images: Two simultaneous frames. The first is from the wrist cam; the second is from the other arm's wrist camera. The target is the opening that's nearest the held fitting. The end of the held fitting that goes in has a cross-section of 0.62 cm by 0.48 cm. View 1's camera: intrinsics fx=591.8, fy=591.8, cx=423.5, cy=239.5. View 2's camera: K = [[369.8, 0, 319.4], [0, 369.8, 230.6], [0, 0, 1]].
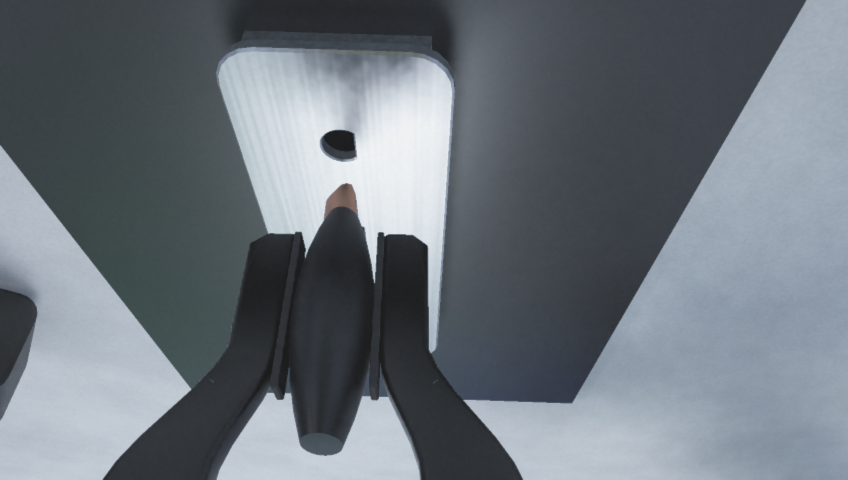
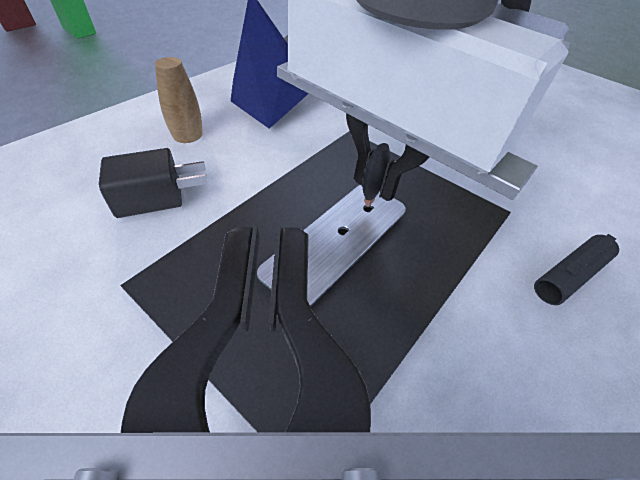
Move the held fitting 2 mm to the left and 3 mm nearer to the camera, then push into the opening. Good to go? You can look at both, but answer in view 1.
Yes. It's already straight, so go ahead.
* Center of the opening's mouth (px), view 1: (342, 146)
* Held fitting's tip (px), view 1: (347, 189)
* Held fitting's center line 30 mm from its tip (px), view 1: (329, 366)
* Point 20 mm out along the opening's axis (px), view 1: (325, 249)
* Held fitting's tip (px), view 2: (368, 205)
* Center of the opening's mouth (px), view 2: (368, 208)
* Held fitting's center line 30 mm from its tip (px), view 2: (378, 163)
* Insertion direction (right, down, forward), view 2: [-0.04, 0.66, 0.75]
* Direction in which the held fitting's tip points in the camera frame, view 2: [-0.07, 0.65, 0.76]
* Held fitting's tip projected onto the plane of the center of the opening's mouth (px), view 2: (367, 212)
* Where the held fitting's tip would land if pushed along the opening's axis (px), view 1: (351, 161)
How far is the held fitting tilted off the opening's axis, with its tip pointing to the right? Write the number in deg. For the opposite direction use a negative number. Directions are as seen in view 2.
-2.2
